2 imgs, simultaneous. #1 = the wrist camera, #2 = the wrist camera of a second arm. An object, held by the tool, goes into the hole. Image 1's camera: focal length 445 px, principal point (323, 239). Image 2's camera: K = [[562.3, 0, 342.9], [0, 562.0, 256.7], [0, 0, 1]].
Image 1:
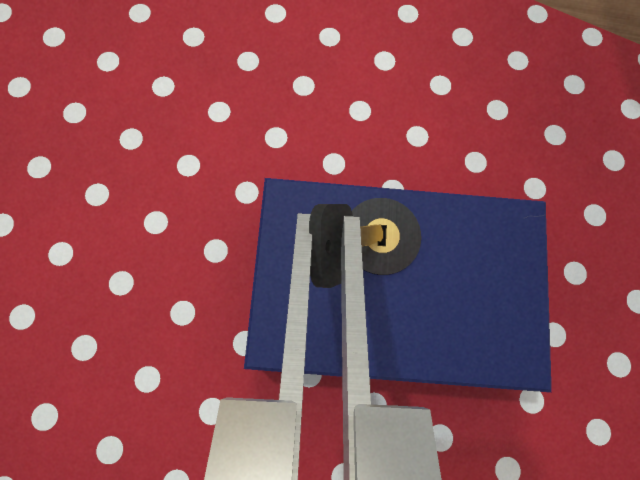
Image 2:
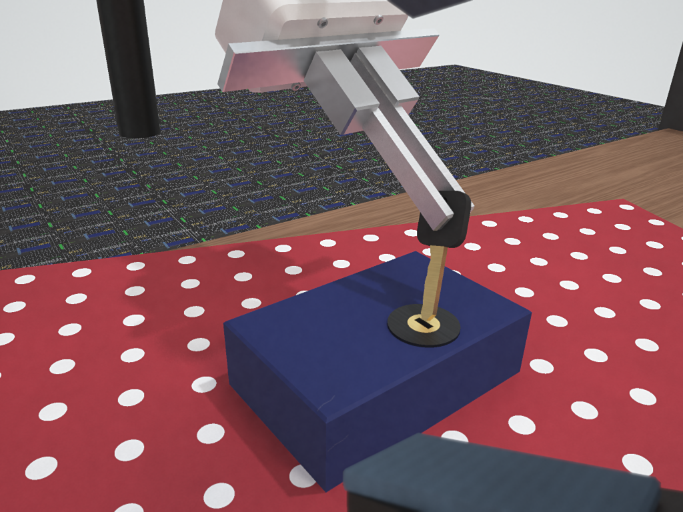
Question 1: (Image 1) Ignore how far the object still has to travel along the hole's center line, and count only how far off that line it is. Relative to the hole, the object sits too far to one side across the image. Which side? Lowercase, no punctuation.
left
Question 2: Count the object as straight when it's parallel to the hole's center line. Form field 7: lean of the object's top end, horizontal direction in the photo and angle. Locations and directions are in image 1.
Left, 27°
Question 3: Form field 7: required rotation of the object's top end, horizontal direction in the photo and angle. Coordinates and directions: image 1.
Right, 27°
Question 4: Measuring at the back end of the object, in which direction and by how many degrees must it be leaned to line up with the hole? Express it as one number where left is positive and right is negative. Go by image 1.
-27°
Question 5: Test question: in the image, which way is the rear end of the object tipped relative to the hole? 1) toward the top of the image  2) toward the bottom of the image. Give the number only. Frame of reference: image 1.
2
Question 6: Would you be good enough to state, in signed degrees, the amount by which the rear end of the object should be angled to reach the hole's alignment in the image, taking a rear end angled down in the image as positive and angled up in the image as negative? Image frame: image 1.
-15°
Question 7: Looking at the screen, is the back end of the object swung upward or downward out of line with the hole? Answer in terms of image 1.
downward
